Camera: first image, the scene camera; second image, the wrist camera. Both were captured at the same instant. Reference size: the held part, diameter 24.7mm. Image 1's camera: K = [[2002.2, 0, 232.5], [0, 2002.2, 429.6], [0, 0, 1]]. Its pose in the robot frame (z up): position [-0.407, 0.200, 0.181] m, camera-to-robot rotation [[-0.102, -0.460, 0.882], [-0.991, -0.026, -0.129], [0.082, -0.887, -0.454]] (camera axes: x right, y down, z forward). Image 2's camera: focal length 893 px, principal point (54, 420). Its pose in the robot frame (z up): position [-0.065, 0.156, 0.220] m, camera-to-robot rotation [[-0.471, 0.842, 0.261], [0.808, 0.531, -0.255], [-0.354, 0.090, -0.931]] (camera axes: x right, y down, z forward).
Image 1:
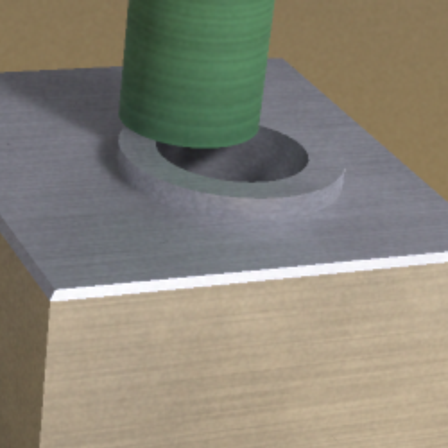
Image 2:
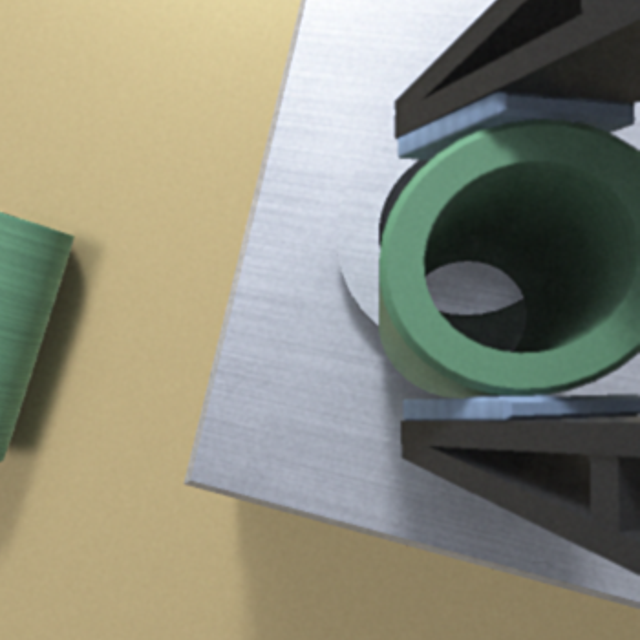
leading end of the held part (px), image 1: (188, 119)
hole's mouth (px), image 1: (232, 150)
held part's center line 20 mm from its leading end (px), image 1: (200, 9)
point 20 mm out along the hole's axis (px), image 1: (245, 38)
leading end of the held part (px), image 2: (464, 317)
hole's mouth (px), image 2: (470, 227)
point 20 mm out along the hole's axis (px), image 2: (485, 199)
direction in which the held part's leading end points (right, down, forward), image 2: [0.34, -0.02, 0.94]
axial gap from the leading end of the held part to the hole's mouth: 0.01 cm
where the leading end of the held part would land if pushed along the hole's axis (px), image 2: (464, 317)
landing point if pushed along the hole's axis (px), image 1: (188, 120)
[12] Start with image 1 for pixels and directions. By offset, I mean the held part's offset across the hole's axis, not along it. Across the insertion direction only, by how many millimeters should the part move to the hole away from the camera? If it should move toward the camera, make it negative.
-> -11.0 mm
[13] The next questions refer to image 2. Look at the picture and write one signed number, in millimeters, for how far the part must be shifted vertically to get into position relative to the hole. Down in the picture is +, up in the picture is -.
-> -13.6 mm
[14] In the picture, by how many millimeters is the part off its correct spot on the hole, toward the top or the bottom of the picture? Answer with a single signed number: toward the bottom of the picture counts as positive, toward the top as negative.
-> +13.6 mm
